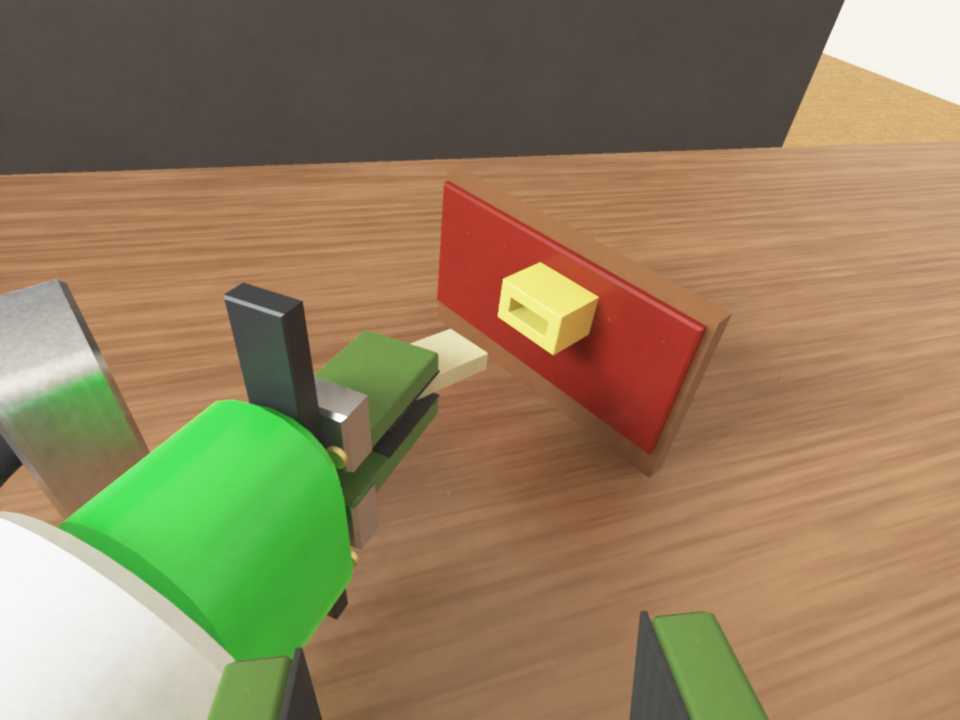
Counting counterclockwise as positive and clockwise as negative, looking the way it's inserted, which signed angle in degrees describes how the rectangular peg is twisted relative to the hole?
4°
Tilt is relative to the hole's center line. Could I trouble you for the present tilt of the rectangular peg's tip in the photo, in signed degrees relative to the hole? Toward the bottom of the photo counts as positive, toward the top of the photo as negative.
+4°
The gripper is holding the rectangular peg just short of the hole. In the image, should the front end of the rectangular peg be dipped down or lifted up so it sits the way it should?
up
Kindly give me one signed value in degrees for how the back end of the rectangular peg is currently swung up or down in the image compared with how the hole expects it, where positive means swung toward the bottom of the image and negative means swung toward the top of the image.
-4°
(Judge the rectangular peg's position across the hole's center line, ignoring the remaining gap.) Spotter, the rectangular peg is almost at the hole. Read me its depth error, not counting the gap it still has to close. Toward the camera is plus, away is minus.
+4.0 mm
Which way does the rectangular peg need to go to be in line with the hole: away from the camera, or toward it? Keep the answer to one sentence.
It needs to go away from the camera.
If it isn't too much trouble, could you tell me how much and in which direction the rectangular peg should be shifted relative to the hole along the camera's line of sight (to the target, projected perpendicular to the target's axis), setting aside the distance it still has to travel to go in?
4.0 mm away from the camera
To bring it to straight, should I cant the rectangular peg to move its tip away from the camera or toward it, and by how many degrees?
Tip toward the camera, 5°
